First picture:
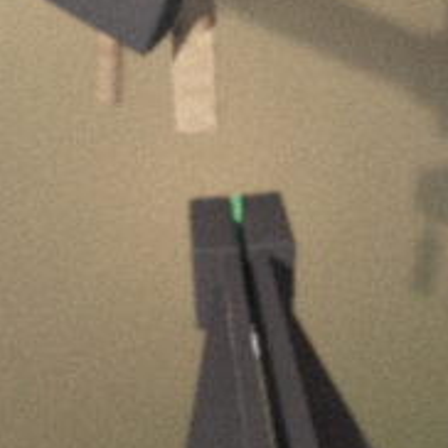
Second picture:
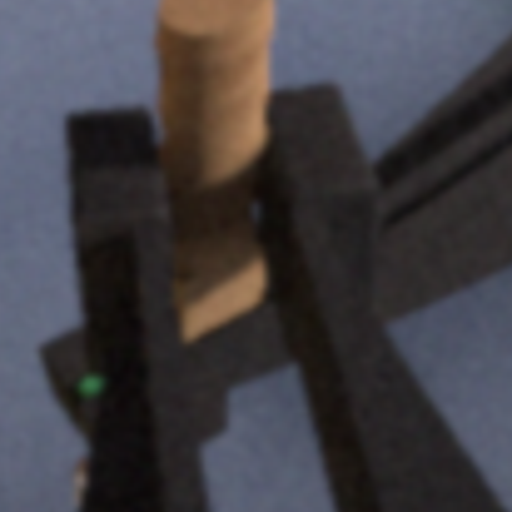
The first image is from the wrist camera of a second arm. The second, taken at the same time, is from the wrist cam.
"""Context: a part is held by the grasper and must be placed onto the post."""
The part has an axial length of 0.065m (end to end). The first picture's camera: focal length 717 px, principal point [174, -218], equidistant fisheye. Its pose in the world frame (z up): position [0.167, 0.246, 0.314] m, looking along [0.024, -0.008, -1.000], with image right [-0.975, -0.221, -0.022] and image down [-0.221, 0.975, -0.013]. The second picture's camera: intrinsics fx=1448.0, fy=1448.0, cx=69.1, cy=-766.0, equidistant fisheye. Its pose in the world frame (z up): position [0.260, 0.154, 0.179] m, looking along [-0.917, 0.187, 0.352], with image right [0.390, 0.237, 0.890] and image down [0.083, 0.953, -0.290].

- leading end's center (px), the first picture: [195, 116]
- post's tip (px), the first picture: [236, 201]
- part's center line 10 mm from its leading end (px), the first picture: [193, 64]
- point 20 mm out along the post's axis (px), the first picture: [235, 117]
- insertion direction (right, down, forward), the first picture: [0.05, 1.00, 0.06]
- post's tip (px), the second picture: [101, 377]
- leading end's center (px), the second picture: [207, 302]
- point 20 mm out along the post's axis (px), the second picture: [94, 322]
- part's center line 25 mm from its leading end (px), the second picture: [210, 210]
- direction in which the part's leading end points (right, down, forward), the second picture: [0.06, 0.91, 0.40]
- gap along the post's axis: 27.3 mm
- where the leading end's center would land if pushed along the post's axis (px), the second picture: [204, 380]
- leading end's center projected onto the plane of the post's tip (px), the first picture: [201, 239]
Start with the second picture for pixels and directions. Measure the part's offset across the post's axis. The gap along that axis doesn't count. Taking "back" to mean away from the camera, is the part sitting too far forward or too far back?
too far forward
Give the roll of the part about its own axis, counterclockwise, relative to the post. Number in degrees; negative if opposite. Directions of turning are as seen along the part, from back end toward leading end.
0
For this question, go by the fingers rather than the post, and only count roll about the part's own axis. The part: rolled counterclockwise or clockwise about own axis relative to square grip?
counterclockwise
